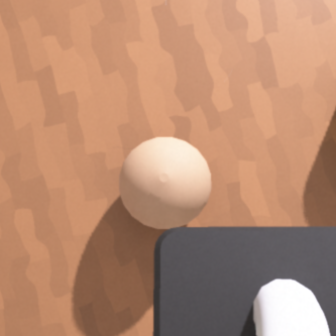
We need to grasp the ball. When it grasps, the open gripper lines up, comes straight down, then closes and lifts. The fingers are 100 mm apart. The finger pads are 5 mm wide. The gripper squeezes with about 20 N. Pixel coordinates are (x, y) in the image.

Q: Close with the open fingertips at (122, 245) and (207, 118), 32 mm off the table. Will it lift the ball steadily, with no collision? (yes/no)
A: yes
